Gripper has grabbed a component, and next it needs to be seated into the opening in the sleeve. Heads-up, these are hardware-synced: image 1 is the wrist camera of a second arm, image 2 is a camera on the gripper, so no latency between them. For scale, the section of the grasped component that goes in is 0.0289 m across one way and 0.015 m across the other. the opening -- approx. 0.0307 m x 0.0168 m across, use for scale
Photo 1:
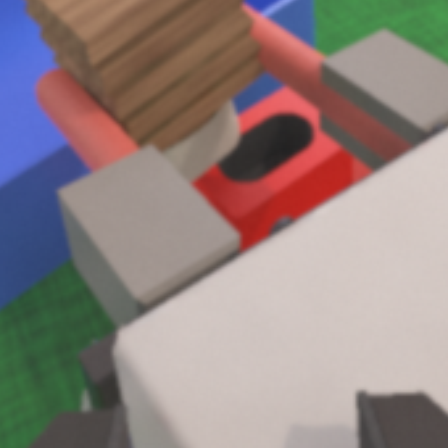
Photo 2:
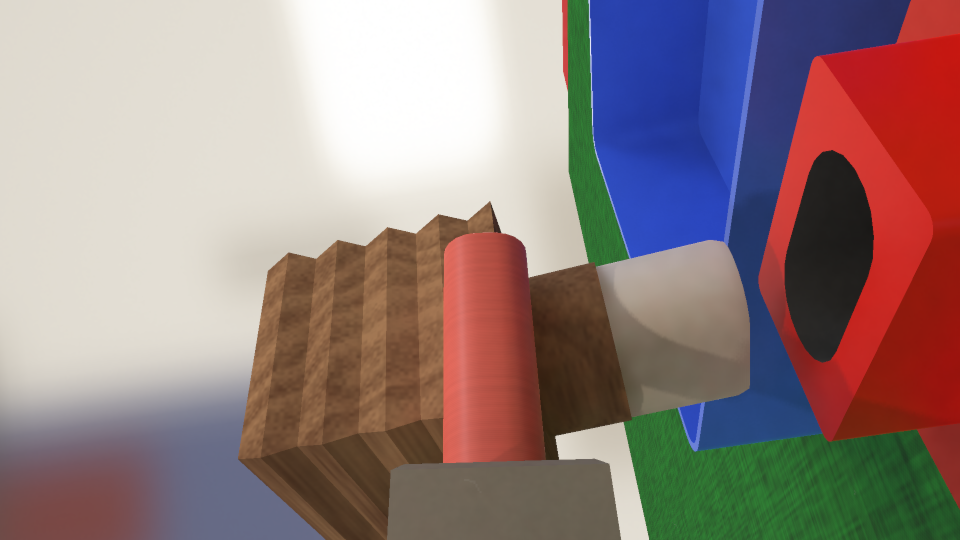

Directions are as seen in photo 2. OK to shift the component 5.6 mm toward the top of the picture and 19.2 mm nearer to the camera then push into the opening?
No. Swing the component's rear end 4° toward the top of the picture and 7° nearer to the camera, pivoting on its tip. Then make that move, and slide it straight in.
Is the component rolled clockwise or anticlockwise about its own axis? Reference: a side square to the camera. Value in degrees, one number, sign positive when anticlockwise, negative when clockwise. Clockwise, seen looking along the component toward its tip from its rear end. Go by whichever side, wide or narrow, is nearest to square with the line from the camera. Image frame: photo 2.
35
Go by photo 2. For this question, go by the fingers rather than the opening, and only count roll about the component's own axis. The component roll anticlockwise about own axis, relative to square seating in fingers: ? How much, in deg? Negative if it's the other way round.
2
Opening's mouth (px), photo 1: (266, 145)
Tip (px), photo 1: (194, 152)
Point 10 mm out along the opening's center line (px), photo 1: (263, 121)
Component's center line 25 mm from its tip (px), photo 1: (170, 93)
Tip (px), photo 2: (734, 318)
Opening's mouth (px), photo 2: (822, 262)
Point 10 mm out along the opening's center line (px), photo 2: (740, 274)
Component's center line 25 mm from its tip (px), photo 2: (569, 354)
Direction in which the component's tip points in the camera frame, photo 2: [0.96, -0.23, -0.14]
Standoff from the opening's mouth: 6.1 mm
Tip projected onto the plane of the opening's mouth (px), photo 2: (775, 312)
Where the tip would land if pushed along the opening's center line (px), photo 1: (197, 166)
